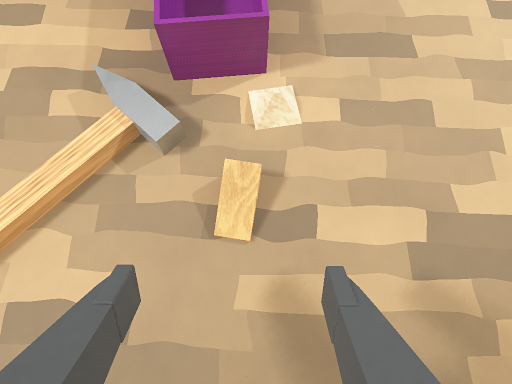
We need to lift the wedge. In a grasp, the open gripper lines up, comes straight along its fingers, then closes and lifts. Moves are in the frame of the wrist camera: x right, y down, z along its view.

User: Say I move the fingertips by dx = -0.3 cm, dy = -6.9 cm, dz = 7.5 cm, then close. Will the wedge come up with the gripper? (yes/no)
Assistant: no

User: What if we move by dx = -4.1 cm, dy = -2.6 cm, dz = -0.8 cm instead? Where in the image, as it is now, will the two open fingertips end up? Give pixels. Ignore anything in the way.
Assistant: (28, 224) and (225, 226)

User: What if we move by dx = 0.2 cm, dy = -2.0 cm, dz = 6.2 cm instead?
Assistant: (179, 222) and (305, 223)

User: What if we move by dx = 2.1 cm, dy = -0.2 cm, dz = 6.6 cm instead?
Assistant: (209, 249) and (333, 250)

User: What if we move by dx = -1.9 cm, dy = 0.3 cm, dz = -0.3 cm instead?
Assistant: (91, 291) and (279, 292)

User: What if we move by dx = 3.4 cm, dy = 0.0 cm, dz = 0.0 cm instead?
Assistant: (218, 283) and (403, 284)

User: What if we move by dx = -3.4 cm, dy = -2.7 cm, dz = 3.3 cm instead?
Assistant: (98, 215) and (246, 216)
